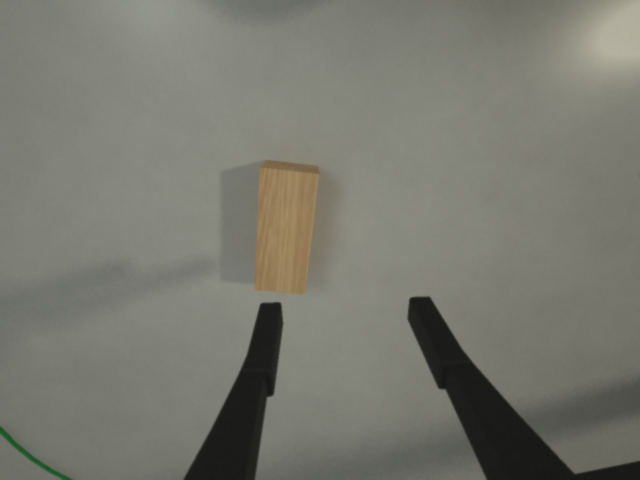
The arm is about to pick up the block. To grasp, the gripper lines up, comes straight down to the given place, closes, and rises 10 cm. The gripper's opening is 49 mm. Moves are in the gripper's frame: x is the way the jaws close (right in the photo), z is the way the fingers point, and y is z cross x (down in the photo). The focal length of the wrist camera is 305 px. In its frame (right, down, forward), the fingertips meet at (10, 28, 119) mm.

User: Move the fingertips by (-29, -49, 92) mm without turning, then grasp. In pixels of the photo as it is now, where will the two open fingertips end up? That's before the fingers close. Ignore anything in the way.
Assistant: (241, 153) and (322, 150)

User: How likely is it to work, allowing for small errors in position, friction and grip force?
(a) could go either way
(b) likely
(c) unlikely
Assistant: c

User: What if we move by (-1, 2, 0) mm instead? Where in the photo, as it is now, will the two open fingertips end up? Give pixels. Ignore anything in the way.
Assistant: (281, 317) and (405, 312)

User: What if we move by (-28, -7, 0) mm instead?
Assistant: (208, 300) and (337, 295)

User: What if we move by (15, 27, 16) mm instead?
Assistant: (322, 336) and (425, 332)

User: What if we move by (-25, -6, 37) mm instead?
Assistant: (237, 258) and (337, 254)
